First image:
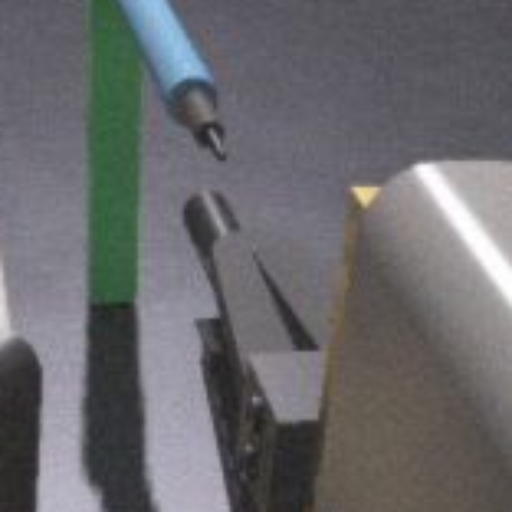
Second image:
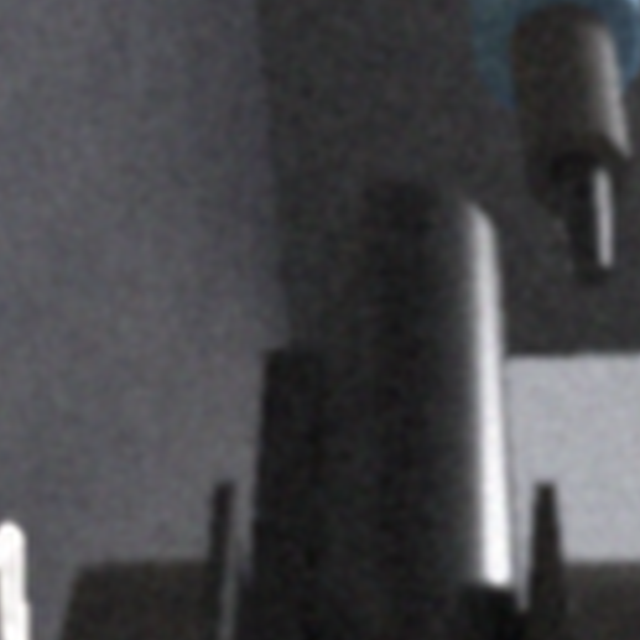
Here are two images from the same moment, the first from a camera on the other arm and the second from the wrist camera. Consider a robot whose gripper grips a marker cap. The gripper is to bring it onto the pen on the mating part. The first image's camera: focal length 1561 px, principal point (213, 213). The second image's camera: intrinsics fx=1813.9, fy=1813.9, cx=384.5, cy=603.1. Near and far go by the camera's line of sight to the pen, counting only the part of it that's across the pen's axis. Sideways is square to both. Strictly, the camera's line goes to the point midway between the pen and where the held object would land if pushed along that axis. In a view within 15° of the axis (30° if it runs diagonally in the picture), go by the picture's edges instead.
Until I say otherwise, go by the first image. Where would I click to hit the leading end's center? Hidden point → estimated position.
(205, 212)
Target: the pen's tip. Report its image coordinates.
(222, 157)
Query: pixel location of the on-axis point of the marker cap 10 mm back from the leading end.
(217, 237)
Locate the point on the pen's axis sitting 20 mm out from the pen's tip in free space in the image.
(247, 206)
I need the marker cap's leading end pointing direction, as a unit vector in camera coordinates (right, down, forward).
[-0.23, -0.47, 0.85]
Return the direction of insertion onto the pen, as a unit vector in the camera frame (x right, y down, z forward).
[-0.23, -0.47, 0.85]
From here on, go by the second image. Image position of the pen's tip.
(591, 272)
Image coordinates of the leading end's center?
(406, 255)
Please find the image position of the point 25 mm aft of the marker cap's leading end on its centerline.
(411, 587)
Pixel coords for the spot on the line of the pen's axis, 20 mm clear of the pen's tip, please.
(625, 516)
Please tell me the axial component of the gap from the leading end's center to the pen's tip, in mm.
2.9 mm
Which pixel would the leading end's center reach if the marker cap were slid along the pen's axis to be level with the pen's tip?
(406, 224)
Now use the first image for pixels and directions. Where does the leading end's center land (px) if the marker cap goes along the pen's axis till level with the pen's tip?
(201, 204)
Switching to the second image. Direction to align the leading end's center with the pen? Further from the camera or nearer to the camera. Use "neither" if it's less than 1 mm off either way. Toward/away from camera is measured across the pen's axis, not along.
further
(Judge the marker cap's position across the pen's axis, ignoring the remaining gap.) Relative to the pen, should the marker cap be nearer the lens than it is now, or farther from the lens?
Farther
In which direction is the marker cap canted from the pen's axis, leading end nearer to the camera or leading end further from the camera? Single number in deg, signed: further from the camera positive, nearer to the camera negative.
0.0
